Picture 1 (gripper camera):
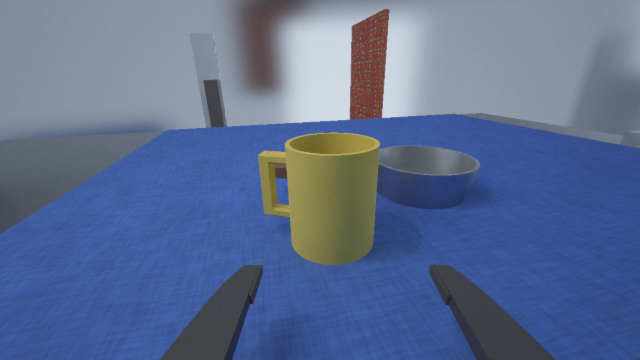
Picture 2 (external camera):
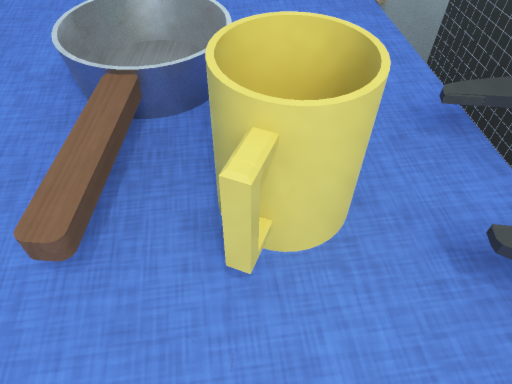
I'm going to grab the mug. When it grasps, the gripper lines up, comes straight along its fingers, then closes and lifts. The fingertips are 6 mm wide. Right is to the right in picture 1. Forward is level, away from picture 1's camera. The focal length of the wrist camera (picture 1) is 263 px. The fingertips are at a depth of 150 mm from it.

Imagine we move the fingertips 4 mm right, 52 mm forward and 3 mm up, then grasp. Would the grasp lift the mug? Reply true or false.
false

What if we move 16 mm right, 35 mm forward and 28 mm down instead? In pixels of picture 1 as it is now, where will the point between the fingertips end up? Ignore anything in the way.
[361, 265]

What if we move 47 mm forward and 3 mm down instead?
[339, 228]

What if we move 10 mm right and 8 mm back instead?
[364, 278]

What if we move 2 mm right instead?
[348, 268]

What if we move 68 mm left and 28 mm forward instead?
[240, 241]

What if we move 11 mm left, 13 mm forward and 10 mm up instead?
[325, 240]

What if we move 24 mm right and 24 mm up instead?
[391, 231]
